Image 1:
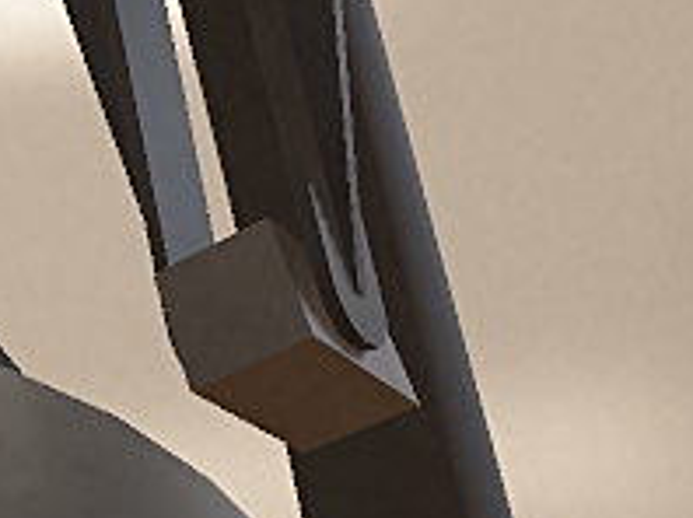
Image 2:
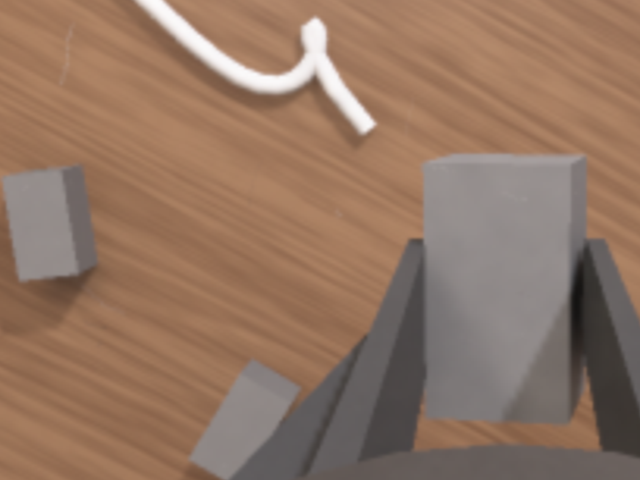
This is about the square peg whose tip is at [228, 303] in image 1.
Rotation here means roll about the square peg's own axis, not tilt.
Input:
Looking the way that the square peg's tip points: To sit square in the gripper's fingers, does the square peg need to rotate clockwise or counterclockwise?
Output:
Counterclockwise
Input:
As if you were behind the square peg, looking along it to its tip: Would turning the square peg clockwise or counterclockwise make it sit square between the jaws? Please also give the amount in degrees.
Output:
Counterclockwise, 10°
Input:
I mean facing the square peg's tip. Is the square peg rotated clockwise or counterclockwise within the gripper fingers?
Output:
Counterclockwise
